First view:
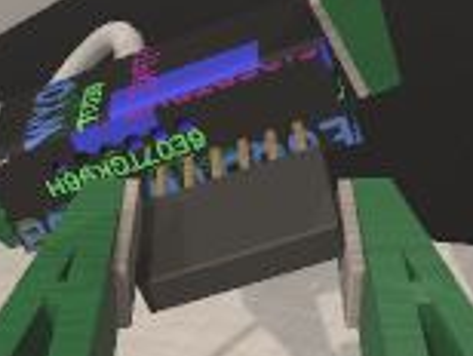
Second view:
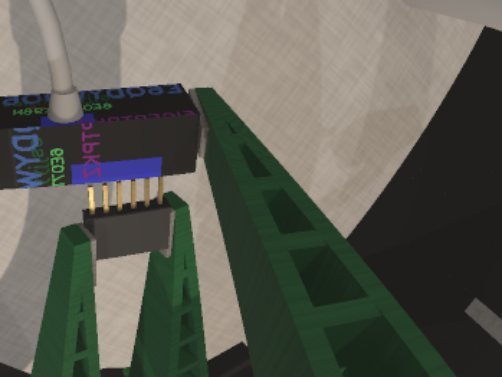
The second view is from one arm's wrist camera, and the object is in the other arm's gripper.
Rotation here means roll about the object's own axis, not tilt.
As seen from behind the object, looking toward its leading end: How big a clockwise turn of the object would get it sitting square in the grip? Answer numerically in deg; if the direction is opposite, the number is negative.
19
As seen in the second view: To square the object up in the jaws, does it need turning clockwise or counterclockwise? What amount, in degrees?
Counterclockwise, 19°
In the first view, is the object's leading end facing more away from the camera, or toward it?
Away
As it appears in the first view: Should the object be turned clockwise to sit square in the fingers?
Yes
